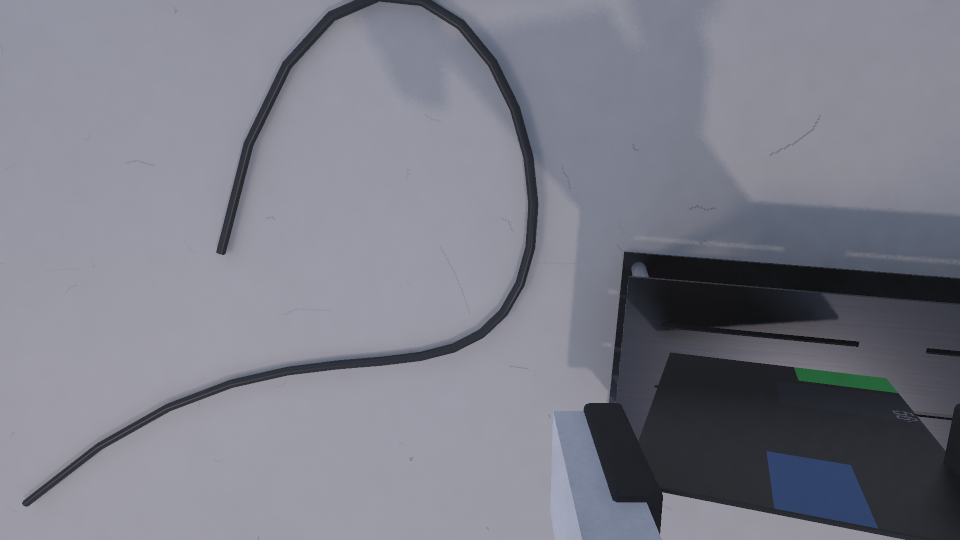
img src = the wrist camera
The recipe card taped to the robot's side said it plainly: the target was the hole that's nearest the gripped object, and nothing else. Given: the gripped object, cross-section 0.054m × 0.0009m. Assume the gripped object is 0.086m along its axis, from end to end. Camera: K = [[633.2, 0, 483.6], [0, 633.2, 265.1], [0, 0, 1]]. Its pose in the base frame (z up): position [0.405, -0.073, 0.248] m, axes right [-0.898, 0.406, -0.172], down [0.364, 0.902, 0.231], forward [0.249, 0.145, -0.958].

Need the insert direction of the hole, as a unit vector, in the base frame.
[0.00, 0.00, -1.00]
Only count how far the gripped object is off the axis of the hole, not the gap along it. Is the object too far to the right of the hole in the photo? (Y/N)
Y
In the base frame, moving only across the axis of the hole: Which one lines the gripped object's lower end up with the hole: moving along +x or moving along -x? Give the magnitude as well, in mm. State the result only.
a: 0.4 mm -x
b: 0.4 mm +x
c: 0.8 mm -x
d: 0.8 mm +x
c
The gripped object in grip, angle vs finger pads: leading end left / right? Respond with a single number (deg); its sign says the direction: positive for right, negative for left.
21
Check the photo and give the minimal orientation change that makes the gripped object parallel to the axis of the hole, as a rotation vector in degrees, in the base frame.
[-10, -8, 0]
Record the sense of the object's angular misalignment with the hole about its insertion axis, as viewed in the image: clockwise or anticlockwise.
anticlockwise
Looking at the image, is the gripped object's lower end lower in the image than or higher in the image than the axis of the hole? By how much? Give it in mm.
4.4 mm lower
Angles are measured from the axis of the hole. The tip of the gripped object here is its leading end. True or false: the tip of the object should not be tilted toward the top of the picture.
False
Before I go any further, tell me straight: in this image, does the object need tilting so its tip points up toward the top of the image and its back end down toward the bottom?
Yes
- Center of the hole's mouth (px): x=758, y=334
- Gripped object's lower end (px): x=772, y=365
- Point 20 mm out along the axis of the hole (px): x=776, y=360
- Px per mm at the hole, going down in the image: 3.3
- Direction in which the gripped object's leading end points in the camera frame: [0.36, -0.12, 0.93]
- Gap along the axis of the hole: 12.9 mm
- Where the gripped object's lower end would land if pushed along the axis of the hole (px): x=760, y=349
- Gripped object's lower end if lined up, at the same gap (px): x=769, y=350
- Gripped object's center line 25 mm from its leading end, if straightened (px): x=799, y=406
